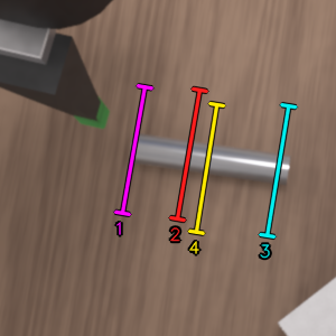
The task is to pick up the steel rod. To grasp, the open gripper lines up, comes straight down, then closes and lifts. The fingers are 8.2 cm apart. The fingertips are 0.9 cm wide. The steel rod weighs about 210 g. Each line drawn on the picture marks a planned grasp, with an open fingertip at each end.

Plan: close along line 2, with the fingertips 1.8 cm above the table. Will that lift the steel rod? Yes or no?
No
